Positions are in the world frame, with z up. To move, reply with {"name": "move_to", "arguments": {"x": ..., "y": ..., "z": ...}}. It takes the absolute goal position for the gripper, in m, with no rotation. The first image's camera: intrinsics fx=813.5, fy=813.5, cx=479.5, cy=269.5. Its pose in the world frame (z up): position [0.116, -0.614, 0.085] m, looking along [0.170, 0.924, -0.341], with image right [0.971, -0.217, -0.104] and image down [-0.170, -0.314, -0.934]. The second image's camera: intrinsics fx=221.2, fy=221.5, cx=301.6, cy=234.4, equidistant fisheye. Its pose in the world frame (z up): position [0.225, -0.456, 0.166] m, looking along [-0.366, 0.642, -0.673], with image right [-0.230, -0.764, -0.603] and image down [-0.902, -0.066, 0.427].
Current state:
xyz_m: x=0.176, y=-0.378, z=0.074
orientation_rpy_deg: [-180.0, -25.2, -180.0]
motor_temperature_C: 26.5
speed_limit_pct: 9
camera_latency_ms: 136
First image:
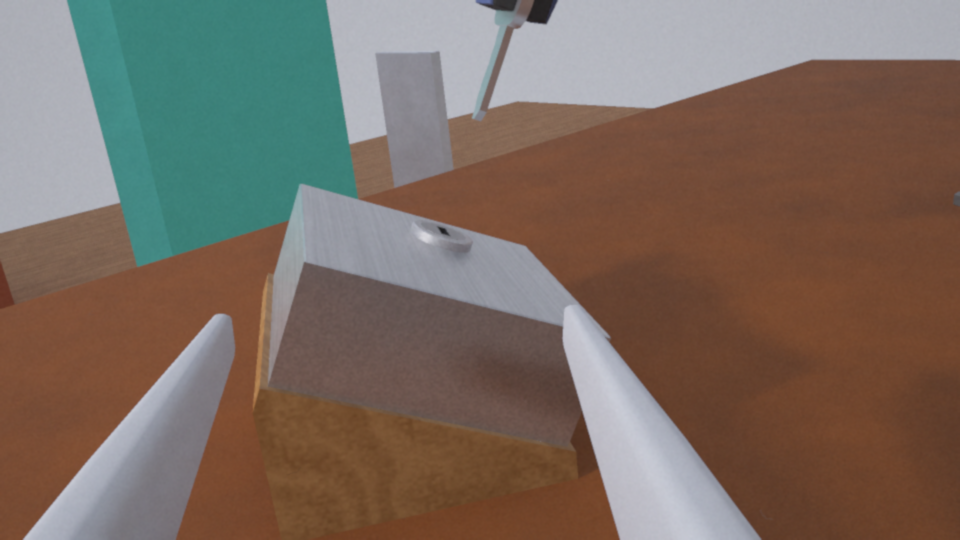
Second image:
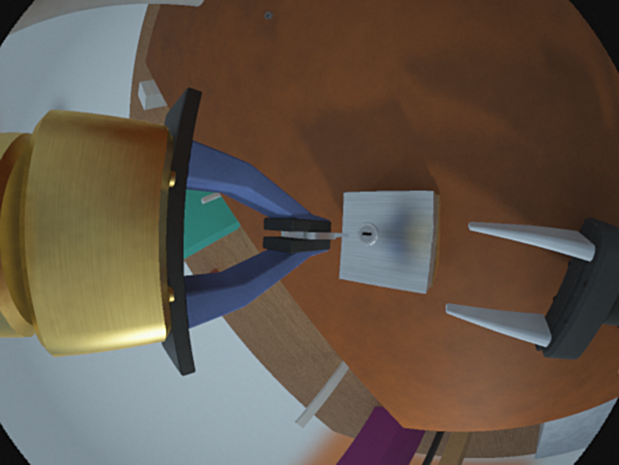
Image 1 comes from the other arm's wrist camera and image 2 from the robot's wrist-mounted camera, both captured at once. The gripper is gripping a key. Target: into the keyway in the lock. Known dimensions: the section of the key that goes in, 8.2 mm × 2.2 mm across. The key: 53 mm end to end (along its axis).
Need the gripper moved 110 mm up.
{"name": "move_to", "arguments": {"x": 0.176, "y": -0.378, "z": 0.184}}
